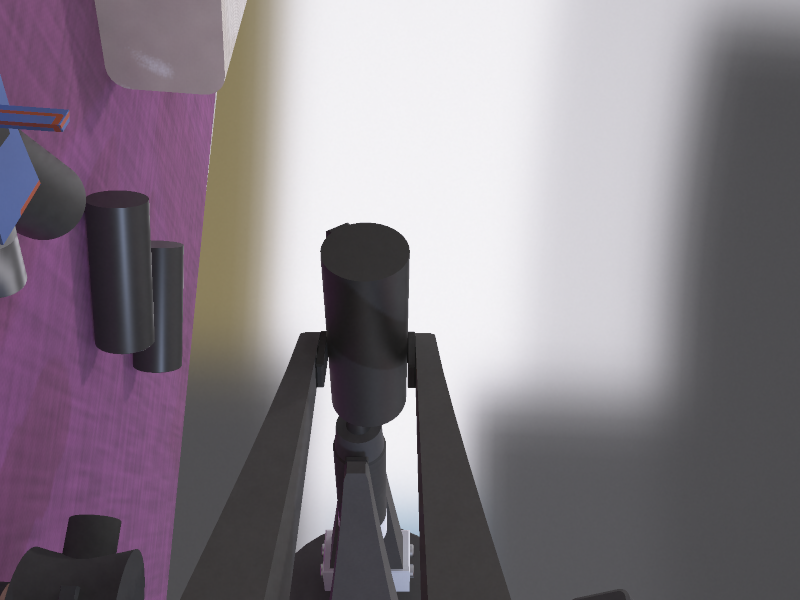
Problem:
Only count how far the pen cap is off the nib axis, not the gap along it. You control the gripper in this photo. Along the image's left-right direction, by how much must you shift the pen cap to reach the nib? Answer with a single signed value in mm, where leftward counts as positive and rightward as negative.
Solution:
+2.9 mm
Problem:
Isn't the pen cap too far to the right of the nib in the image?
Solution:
Yes
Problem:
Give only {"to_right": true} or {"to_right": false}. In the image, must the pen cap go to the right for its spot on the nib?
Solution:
{"to_right": false}
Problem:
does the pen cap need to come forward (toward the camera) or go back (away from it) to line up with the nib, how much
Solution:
back, 4.8 mm
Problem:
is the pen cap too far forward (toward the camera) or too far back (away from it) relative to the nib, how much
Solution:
too far forward, 4.8 mm
